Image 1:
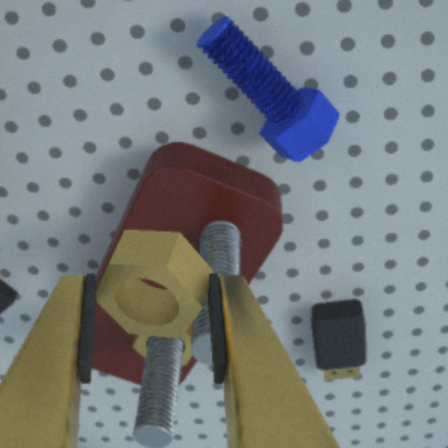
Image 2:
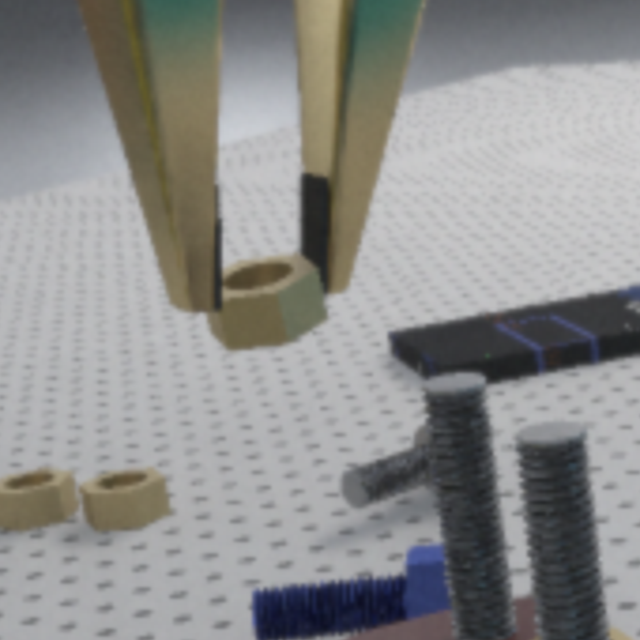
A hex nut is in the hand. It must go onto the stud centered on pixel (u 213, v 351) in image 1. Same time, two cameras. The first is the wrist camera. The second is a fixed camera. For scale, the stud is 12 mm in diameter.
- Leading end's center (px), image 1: x=160, y=266
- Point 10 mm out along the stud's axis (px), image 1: x=211, y=382
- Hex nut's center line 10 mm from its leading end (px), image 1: x=146, y=301
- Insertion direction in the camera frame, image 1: [0.12, -0.65, 0.75]
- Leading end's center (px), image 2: x=269, y=327
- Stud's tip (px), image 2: x=453, y=381
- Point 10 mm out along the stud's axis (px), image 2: x=446, y=325
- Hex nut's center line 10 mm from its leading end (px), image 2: x=257, y=276
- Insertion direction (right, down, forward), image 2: [0.10, 0.96, 0.25]
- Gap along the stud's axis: 0.98 cm
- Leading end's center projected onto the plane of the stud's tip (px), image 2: x=277, y=379
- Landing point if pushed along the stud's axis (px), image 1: x=165, y=237
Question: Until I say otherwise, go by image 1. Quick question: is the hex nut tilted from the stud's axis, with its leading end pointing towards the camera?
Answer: Yes
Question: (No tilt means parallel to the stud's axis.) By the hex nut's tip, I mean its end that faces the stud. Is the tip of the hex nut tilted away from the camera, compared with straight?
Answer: No
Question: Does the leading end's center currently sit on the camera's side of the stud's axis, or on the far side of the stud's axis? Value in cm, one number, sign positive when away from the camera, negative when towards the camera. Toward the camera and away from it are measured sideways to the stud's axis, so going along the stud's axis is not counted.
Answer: -3.35
